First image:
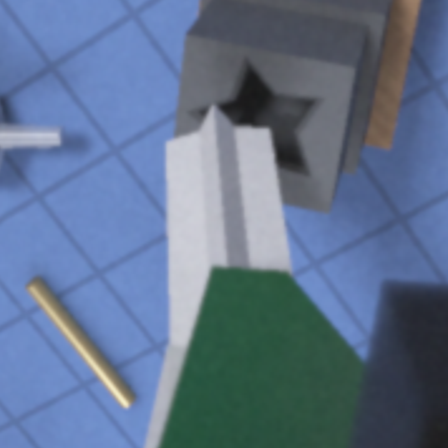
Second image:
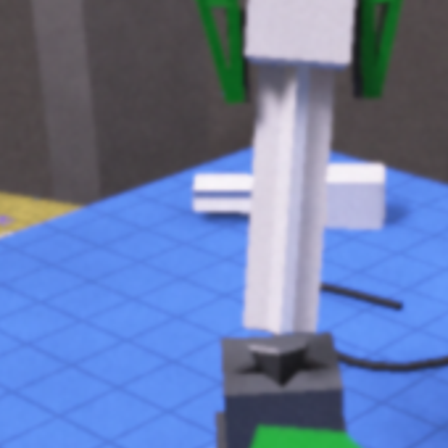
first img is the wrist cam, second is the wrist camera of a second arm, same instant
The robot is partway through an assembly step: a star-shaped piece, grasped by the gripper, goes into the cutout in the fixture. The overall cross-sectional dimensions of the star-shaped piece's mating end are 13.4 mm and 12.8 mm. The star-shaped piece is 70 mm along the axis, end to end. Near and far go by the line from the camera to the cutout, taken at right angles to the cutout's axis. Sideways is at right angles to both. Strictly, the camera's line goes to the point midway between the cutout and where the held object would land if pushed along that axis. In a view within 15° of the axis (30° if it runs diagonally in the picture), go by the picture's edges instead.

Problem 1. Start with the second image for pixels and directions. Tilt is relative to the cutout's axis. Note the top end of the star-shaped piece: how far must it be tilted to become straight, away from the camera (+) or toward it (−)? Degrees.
-16.4°
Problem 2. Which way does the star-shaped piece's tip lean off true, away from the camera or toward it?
Toward
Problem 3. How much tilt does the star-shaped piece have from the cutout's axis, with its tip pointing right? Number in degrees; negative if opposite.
-5.8
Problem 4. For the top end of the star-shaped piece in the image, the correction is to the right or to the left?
left
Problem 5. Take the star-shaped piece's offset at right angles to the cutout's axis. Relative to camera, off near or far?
Near
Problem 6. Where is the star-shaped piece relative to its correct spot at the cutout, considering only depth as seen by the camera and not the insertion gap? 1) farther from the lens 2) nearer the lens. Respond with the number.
2
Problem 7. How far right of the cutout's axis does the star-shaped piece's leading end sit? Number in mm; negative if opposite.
0.2
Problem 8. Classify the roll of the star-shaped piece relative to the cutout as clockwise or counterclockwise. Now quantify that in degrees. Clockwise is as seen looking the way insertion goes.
4.9° clockwise
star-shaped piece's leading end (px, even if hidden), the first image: (219, 146)
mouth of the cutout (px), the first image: (259, 126)
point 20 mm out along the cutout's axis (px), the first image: (228, 190)
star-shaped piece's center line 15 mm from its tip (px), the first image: (225, 214)
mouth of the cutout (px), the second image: (280, 362)
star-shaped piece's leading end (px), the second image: (279, 330)
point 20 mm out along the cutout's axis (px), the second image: (276, 266)
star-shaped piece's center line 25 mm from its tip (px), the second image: (288, 195)
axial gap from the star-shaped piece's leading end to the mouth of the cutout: 8.6 mm
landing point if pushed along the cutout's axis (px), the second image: (281, 371)
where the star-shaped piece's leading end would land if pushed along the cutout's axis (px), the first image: (233, 121)
